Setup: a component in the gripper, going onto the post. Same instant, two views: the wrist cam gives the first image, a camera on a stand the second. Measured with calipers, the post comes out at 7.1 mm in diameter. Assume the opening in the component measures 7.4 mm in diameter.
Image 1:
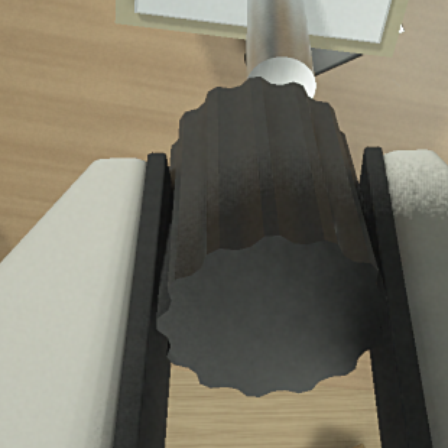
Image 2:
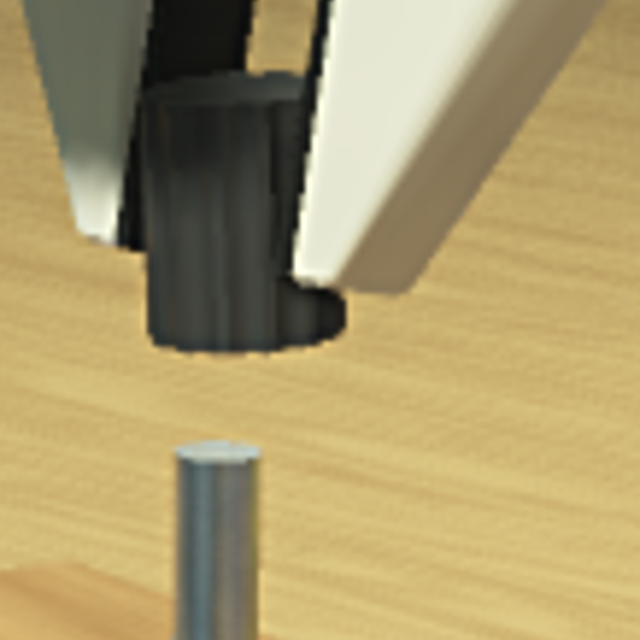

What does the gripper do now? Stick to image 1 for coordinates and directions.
Tilt the component's tail end 3° to the left, pivoting on its leading end. Shift the component 2.3 mm to the right and 0.7 mm toward the viewer. Then slide it straight on.
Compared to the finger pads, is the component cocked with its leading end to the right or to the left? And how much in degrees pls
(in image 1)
Left, 3°
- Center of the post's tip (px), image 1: (280, 87)
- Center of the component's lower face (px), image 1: (259, 152)
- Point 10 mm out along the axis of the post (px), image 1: (284, 146)
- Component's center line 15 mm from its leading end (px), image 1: (271, 272)
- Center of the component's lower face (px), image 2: (247, 334)
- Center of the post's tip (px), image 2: (218, 451)
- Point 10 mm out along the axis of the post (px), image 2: (220, 329)
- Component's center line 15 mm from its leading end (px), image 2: (239, 147)
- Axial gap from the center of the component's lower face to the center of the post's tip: 9.8 mm
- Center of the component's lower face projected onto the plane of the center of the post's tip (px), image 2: (245, 454)
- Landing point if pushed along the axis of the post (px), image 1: (258, 93)
